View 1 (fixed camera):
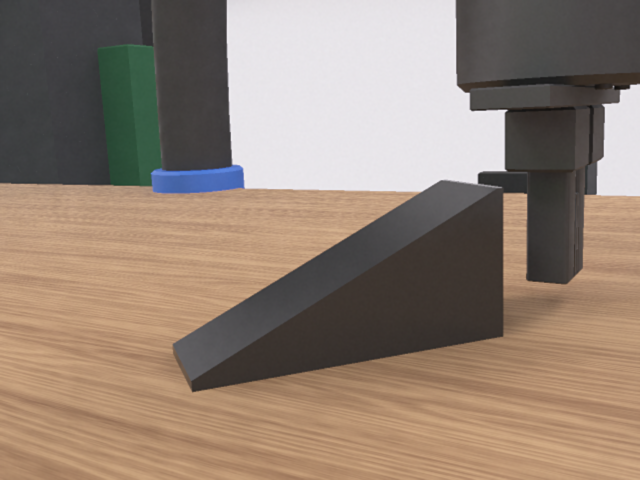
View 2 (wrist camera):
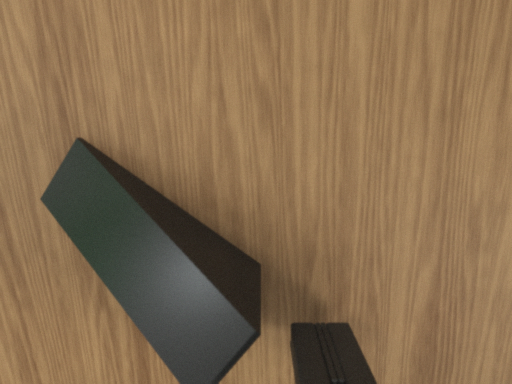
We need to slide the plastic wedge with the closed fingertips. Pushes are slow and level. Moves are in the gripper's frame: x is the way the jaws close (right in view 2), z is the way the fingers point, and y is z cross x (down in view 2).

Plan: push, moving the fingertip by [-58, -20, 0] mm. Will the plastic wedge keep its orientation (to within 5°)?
No.
